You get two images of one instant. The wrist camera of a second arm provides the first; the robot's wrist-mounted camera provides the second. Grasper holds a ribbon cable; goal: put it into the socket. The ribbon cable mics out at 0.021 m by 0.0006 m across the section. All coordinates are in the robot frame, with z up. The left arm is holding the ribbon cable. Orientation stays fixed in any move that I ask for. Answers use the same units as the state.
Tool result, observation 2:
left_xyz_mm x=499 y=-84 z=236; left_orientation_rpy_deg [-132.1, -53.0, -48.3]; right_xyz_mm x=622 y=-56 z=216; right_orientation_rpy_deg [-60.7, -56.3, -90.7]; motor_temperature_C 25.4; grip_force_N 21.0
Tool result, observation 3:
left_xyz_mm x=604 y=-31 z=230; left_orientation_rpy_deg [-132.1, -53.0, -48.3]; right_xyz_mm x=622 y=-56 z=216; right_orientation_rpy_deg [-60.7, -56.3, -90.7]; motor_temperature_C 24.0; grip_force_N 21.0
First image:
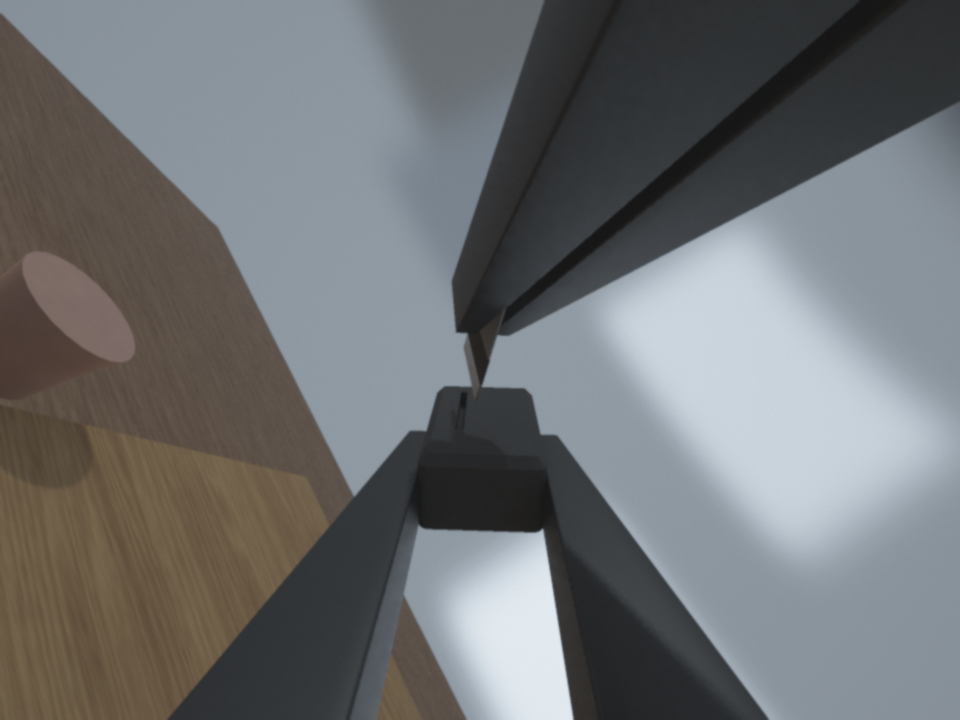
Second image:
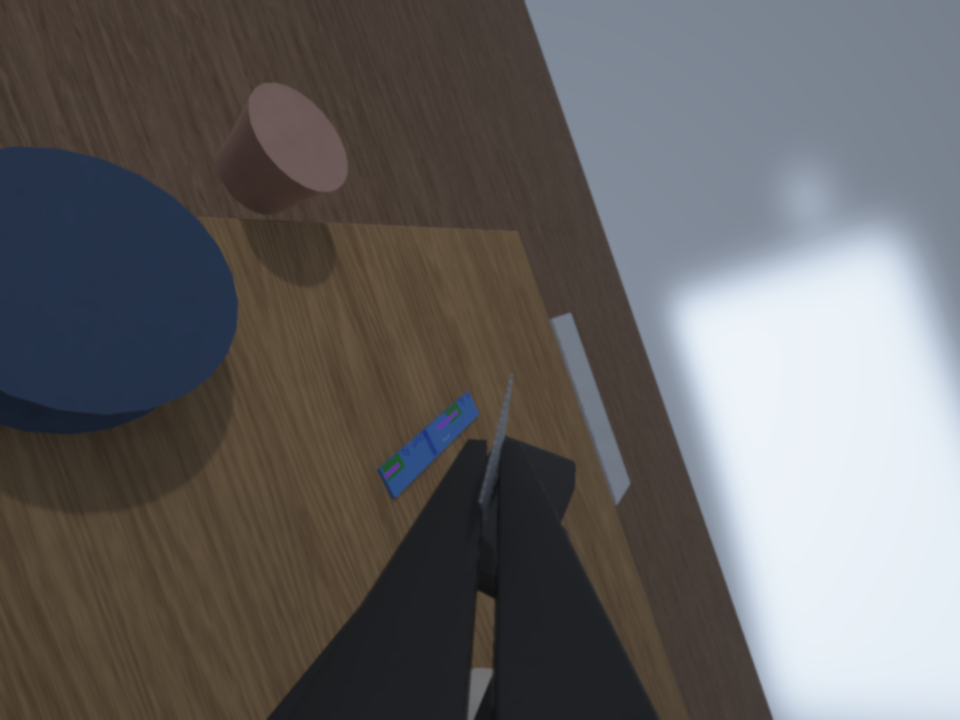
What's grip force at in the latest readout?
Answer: 21.0 N

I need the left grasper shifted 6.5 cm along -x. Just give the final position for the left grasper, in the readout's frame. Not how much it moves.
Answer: x=539 y=-31 z=230
